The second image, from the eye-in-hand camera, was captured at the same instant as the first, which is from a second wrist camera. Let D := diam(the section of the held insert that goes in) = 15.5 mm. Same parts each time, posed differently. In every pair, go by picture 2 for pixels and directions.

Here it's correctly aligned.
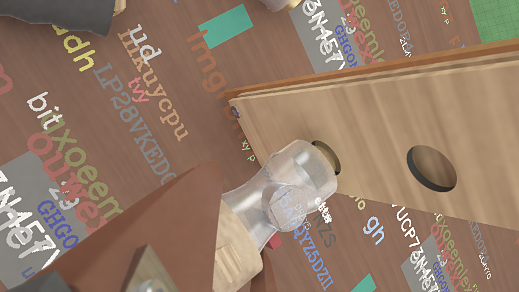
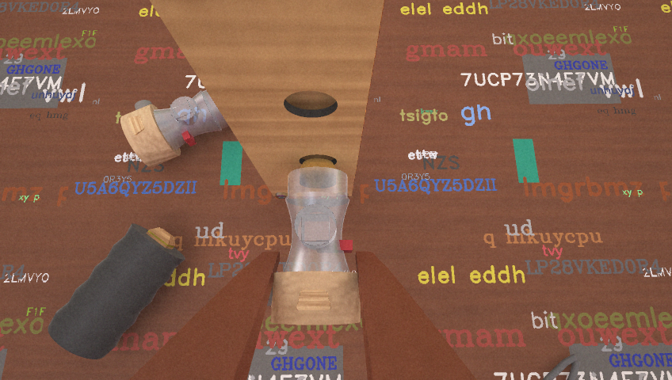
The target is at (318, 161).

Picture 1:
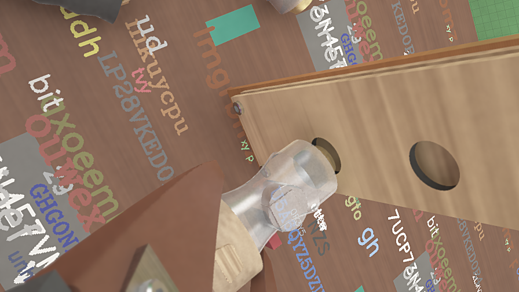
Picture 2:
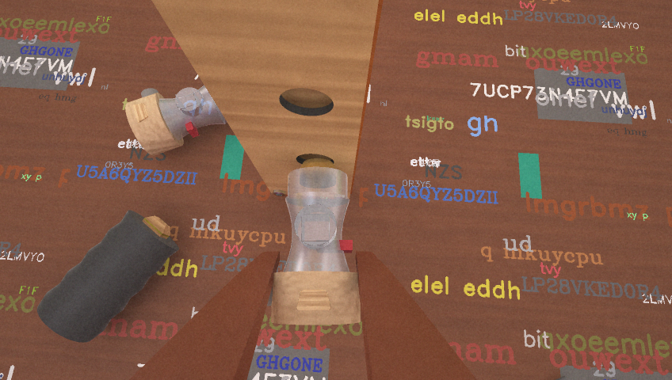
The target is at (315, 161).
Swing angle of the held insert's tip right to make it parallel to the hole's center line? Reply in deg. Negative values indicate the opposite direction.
+4
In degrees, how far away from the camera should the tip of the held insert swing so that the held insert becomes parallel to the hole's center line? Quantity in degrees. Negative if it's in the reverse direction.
0
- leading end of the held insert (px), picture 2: (318, 163)
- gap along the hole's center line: 1 mm

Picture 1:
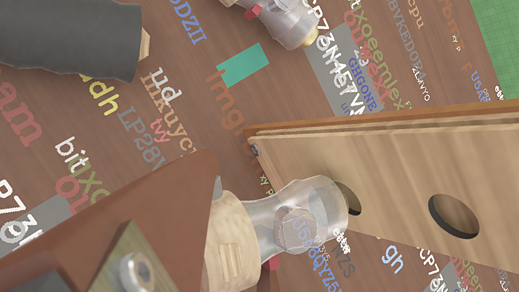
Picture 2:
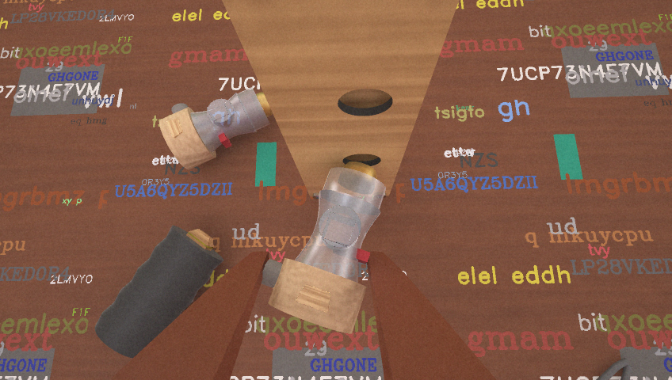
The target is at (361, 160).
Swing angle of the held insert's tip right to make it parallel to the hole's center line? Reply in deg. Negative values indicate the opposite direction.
-19
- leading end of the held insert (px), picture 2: (361, 168)
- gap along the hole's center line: 3 mm

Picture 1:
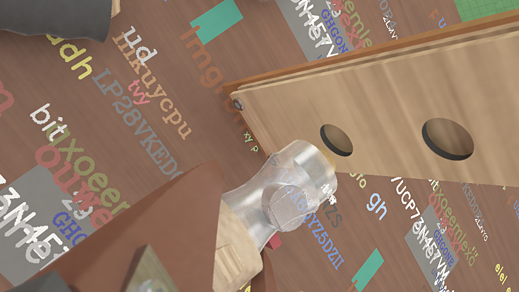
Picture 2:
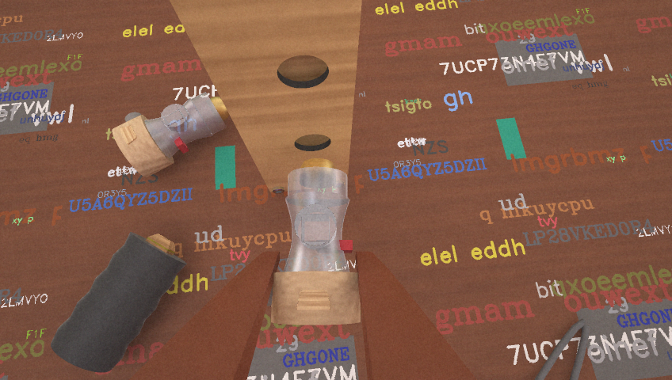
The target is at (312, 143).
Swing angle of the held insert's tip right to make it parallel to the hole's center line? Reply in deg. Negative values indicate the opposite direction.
-6
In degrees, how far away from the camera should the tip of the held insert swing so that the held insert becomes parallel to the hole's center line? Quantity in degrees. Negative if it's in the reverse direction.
+4
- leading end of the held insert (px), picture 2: (318, 163)
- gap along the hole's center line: 10 mm

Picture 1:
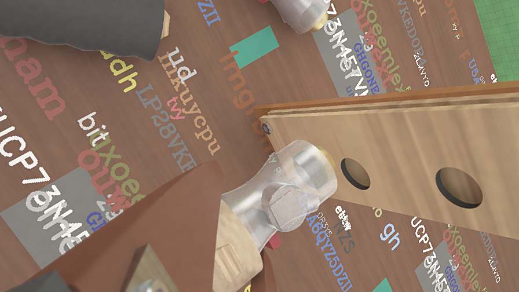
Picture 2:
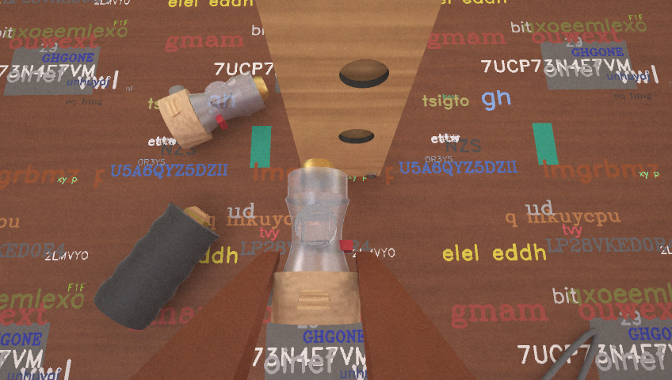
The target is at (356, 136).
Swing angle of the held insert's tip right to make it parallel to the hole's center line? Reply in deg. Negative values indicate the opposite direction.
0
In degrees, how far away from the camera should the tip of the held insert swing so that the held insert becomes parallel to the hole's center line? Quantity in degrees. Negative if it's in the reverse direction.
0
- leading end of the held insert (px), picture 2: (318, 163)
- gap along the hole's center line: 15 mm

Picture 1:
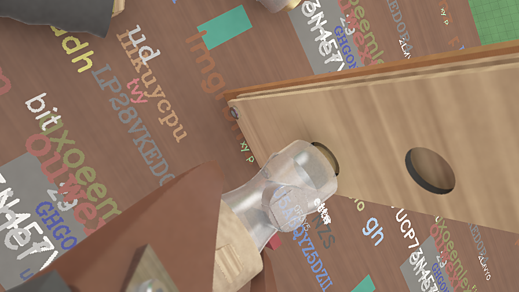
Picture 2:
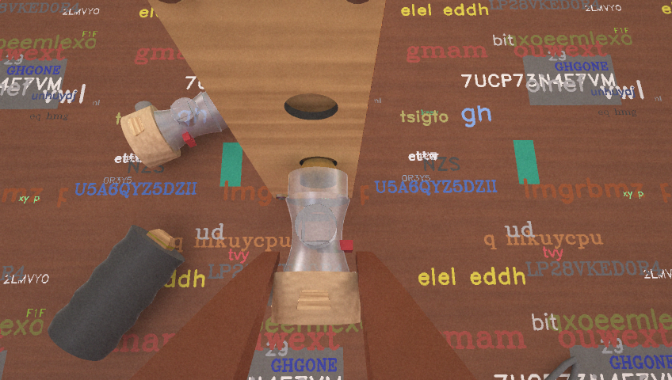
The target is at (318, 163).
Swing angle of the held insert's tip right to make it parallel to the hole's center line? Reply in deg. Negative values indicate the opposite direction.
0
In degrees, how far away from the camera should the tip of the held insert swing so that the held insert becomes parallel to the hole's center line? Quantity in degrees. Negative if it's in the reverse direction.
0
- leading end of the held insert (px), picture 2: (318, 163)
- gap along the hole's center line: 0 mm
